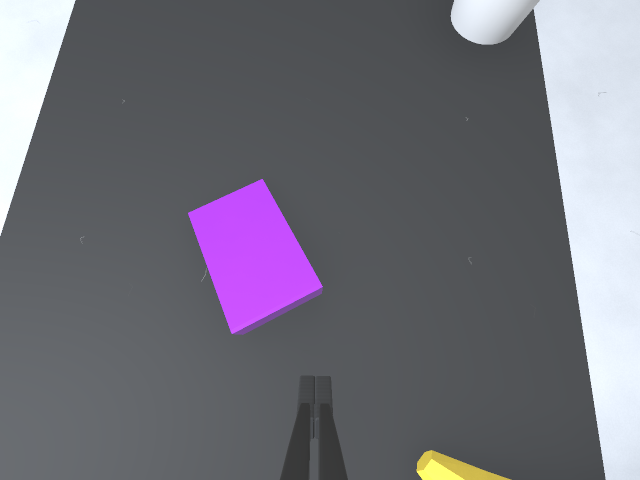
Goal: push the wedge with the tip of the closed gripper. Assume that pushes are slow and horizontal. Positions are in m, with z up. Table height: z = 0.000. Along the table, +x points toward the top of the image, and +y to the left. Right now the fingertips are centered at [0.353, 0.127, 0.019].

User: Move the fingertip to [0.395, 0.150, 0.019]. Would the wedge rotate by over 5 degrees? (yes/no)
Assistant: no
